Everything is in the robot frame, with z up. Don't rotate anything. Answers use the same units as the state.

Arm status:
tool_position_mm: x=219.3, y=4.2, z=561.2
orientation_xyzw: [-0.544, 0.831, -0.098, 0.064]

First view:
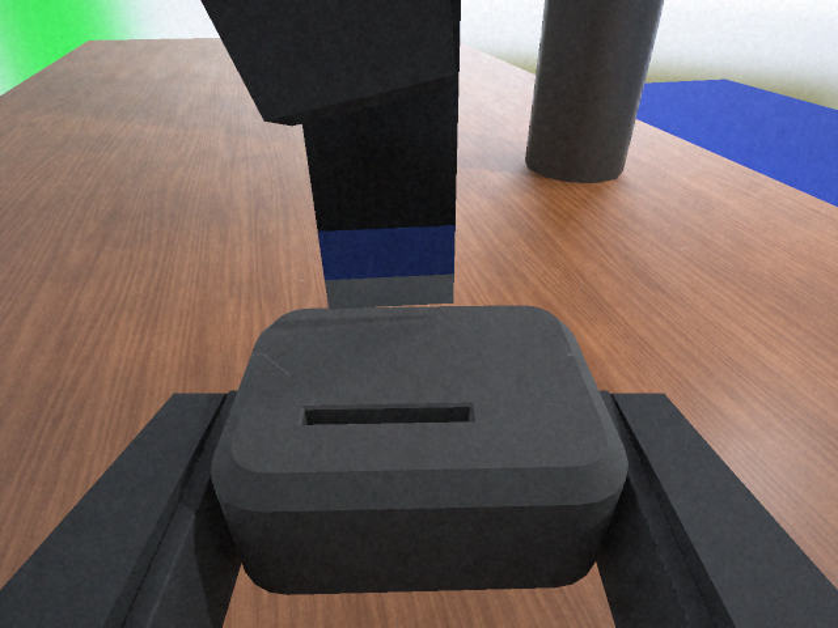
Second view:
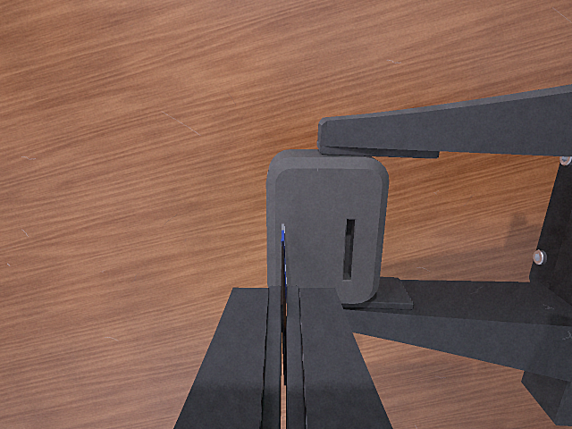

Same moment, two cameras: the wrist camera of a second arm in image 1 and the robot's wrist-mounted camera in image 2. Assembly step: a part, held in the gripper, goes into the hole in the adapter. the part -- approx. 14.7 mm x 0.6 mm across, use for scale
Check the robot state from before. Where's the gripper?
x=219.3, y=4.2, z=561.2
